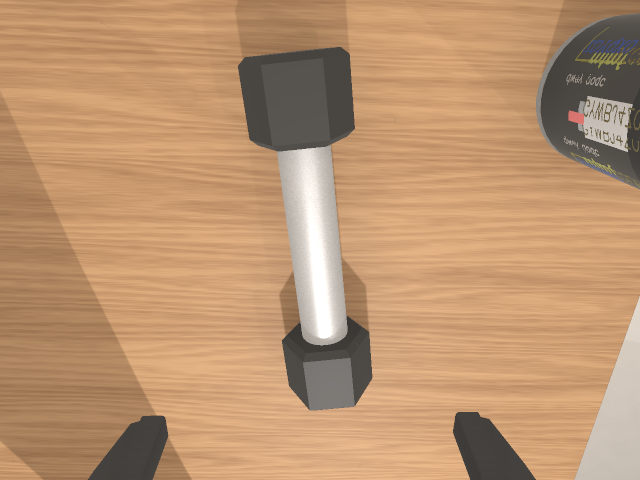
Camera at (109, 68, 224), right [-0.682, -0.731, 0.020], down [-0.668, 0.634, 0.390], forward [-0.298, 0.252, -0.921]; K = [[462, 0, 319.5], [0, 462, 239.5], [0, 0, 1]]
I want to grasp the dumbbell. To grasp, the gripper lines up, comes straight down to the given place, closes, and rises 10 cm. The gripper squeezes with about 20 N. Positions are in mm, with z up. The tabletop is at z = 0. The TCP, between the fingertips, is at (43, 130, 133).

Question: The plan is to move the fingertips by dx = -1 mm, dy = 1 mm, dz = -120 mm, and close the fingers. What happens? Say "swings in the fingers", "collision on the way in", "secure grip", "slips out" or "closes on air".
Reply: secure grip

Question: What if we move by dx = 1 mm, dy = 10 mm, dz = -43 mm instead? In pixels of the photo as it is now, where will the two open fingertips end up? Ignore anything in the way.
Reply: (181, 344) and (393, 343)
